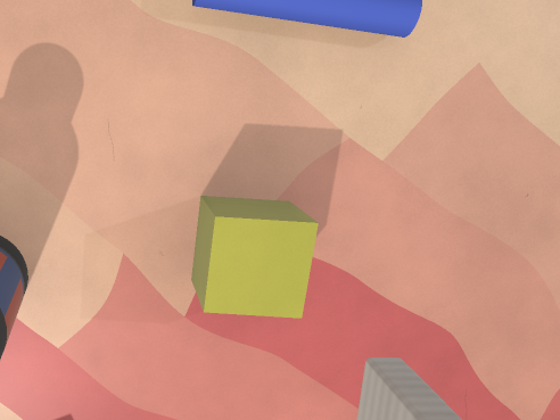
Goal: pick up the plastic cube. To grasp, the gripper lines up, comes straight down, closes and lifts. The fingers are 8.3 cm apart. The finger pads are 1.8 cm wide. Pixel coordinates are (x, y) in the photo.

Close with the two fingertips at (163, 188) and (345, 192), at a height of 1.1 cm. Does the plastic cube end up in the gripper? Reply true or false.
true
